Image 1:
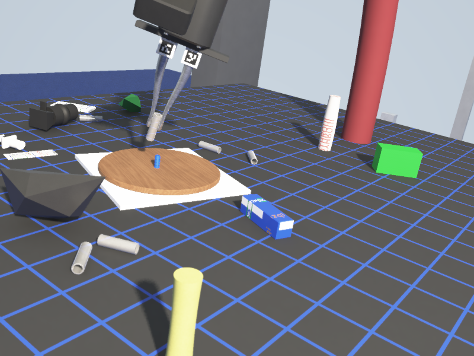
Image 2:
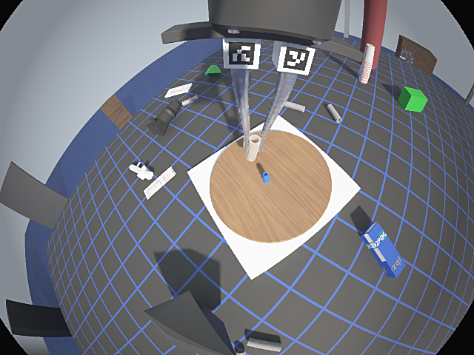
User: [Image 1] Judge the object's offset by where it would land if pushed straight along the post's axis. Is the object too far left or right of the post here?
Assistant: left

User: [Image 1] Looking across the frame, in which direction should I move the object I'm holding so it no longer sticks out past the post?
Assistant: To the right.

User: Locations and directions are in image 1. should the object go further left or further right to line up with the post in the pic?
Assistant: further right

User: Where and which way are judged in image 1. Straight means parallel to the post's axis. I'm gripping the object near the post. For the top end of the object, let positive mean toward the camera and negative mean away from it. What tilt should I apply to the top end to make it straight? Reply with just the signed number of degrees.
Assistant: -10

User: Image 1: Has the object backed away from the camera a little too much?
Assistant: Yes

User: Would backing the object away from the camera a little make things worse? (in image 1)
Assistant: Yes

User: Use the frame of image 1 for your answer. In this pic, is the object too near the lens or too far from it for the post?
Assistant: Too far

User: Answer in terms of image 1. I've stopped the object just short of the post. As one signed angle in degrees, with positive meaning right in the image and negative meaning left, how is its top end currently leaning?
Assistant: 13°

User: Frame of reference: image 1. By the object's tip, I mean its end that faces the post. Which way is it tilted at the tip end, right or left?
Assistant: left

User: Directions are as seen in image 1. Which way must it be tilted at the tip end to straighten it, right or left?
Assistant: right
